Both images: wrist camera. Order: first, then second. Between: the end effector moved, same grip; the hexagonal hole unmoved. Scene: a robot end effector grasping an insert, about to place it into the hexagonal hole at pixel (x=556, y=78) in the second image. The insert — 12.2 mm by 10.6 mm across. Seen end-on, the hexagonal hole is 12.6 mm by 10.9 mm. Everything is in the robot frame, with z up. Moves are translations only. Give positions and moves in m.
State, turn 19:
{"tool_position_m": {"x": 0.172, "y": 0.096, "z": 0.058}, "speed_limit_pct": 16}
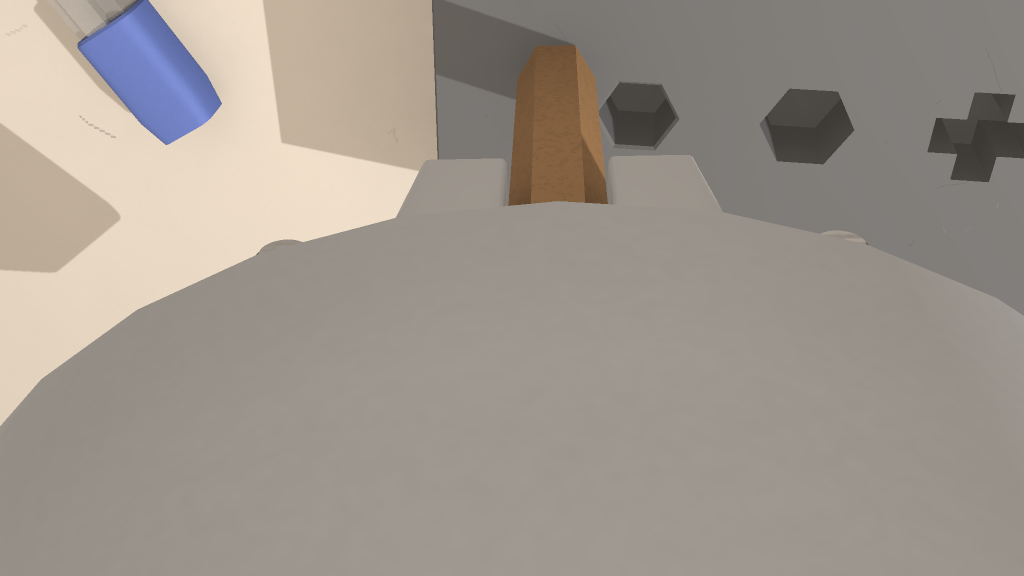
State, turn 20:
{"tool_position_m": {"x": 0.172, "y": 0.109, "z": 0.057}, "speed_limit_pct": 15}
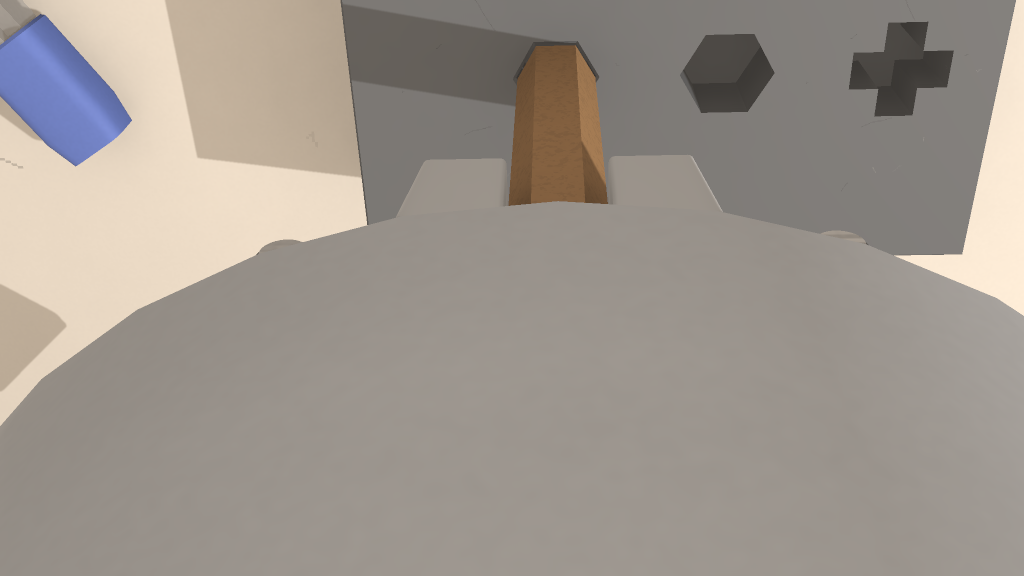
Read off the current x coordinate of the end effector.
0.172 m
